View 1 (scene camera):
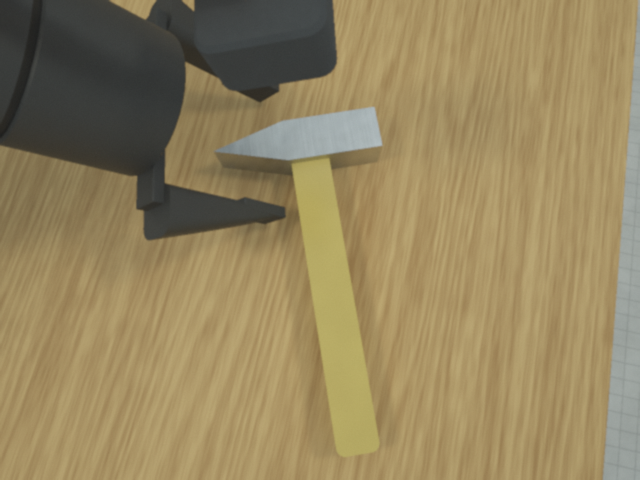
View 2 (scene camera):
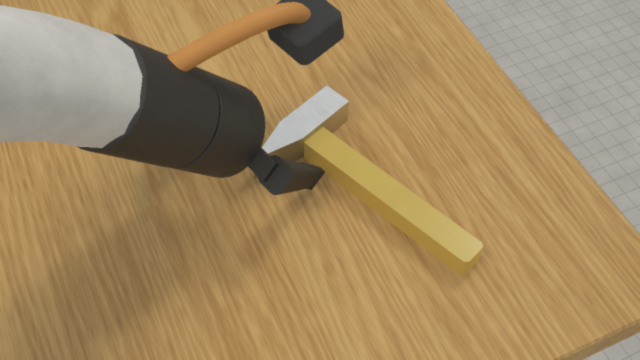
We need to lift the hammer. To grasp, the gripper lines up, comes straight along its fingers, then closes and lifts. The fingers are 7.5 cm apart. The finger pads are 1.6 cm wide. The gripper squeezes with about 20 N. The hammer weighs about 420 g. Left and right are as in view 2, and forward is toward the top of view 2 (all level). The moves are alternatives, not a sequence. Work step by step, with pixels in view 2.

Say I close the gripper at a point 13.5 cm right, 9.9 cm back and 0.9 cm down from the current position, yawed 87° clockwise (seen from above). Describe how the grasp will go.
Open fingertips: [426, 291] and [490, 231]
Their height above the table: 0.0 cm
Way in: a finger hits the table at [410, 287].
Answer: A finger hits the table on the way in.

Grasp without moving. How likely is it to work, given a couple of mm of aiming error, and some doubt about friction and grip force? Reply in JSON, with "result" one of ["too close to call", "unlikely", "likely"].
Open fingertips: [253, 121] and [313, 175]
Their height above the table: 1.0 cm
Way in: clear.
The fingers overlap it by 2.6 cm from their tips.
Width at the pads: 2.2 cm
Once gripped, the pads press on it about 15° from head-on.
Weight: about 420 g
Center of mass: [313, 135]
The pads can hold that.
Answer: {"result": "likely"}

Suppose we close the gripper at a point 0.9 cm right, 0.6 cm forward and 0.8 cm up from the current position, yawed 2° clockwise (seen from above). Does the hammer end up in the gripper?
Open fingertips: [266, 108] and [323, 164]
Their height above the table: 1.8 cm
Way in: clear.
The fingers overlap it by 1.6 cm from their tips.
Width at the pads: 2.5 cm
Once gripped, the pads press on it head-on.
Weight: about 420 g
Center of mass: [313, 135]
The pads can hold that.
Answer: Yes.

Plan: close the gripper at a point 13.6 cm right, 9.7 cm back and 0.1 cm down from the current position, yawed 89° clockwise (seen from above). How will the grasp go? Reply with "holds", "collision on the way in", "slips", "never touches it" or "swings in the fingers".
Open fingertips: [427, 282] and [494, 224]
Their height above the table: 0.9 cm
Way in: clear.
The fingers overlap it by 1.9 cm from their tips.
Width at the pads: 2.3 cm
Once gripped, the pads press on it head-on.
Weight: about 420 g
Center of mass: [313, 135]
That's more twist than the pads can resist.
Answer: swings in the fingers

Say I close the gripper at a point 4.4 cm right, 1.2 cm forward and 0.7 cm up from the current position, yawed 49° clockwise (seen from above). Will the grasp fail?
Open fingertips: [331, 167] and [342, 97]
Their height above the table: 1.7 cm
Way in: a finger hits the hammer at [323, 88].
Answer: Yes.
